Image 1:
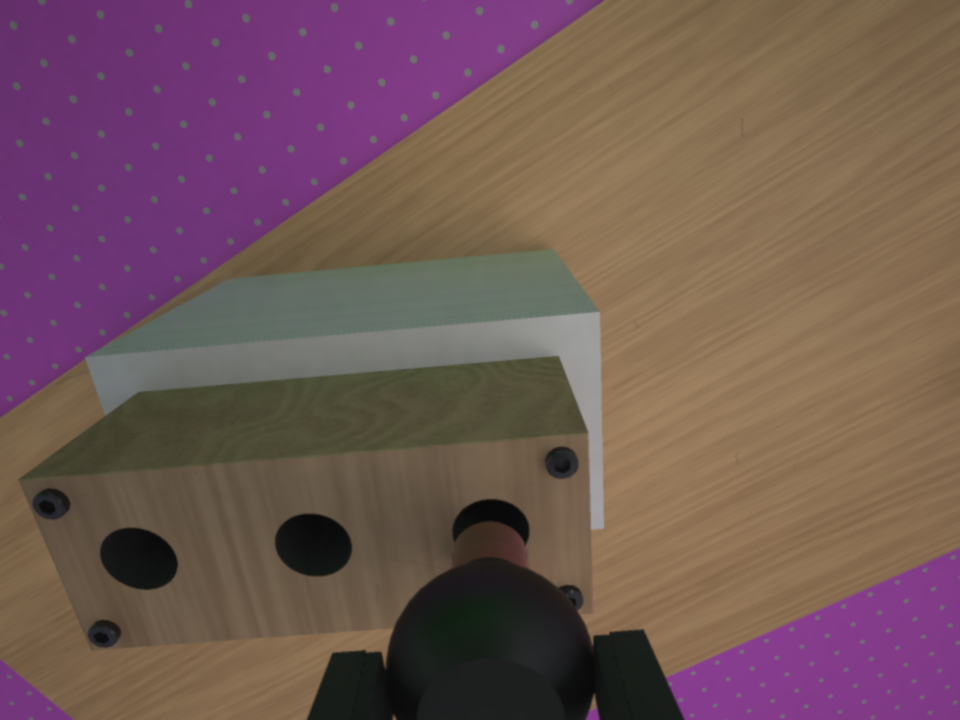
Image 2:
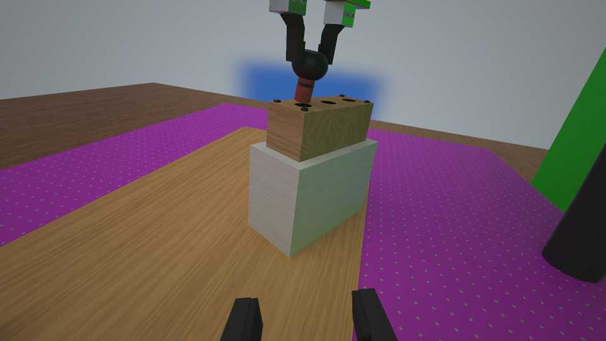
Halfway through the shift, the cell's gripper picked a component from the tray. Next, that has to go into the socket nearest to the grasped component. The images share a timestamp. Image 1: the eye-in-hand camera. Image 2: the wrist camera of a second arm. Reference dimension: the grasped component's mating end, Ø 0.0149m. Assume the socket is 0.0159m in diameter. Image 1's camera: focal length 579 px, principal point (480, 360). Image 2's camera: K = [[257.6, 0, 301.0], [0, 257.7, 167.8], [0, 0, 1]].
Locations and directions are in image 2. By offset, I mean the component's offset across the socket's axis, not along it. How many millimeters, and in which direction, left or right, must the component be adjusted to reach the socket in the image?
2 mm, right
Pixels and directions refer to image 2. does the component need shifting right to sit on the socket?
yes
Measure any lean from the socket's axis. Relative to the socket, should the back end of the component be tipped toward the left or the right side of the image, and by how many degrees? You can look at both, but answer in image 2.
Toward the left side, 6 degrees
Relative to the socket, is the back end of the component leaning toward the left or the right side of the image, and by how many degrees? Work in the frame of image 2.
Toward the right side, 6 degrees
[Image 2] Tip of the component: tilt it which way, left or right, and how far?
6° to the right
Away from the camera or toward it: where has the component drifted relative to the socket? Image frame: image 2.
Away from it
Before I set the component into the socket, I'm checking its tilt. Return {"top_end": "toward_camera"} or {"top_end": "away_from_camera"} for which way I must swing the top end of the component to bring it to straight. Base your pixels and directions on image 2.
{"top_end": "away_from_camera"}
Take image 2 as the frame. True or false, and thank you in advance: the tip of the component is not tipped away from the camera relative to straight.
False
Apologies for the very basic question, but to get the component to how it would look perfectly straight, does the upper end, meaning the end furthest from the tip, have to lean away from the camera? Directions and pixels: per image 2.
Yes
